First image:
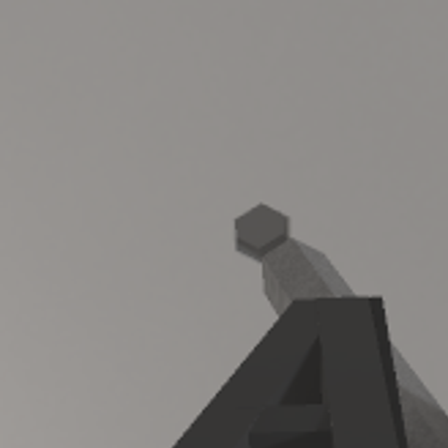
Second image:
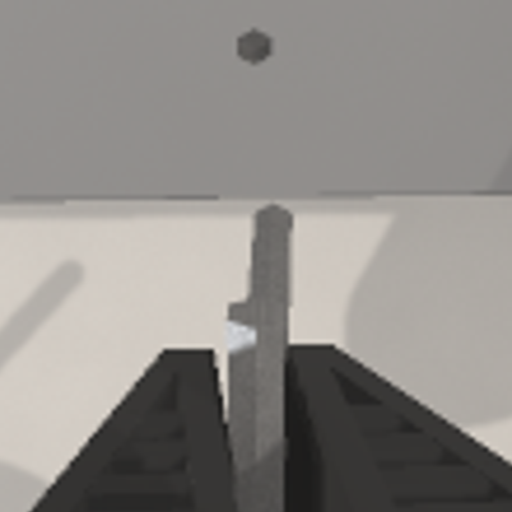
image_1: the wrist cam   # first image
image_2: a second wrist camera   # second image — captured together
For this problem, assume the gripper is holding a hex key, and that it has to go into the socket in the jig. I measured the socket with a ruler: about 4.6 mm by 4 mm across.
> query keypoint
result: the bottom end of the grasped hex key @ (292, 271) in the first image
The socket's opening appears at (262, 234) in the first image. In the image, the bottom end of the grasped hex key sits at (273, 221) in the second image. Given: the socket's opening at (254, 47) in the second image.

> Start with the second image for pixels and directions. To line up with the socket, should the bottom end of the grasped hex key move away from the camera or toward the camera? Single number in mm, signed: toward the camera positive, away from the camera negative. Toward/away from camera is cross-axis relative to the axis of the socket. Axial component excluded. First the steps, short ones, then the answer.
The second image: tip at (273, 221), socket at (254, 47)
The first image: tip at (292, 271), socket at (262, 234)
Let g be the gap along the axis, d the offset away from the second image's camera, and s the offset to the right in the second image
s ≈ -0.6 mm
In the second image it looks 17.5 mm out along the axis: 0.32 g + 0.95 d = 17.5
In the first image it looks 2.6 mm out along the axis: 0.23 g - 0.97 d - 0.1 s = 2.6
Solving: g = 36.7 mm, d = 6.1 mm
=> 6.1

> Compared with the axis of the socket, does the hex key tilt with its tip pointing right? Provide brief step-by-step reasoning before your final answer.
Tip at (273, 221)
30 mm back along its center line: (264, 380)
If it were straight, that would be at (294, 378)
The difference has a component of 30.1 px left
At about 12.3 px/mm, that's 30.1 / 12.3 = 2.4 mm
Its tail end leans asin(2.4 / 30) = 5° that way, so its tip points right
=> Yes

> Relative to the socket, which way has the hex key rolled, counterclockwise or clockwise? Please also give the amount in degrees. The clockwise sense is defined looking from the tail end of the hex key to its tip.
0°
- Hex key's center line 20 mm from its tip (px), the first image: (351, 357)
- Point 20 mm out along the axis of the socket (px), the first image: (280, 300)
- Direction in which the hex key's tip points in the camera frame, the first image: [-0.11, -0.12, 0.99]
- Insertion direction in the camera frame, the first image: [-0.03, -0.14, 0.99]
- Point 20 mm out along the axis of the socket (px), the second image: (263, 105)
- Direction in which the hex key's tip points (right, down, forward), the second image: [0.14, -0.41, 0.90]
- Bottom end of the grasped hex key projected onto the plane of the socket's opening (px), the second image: (256, 94)
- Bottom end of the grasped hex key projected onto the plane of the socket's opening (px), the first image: (256, 154)
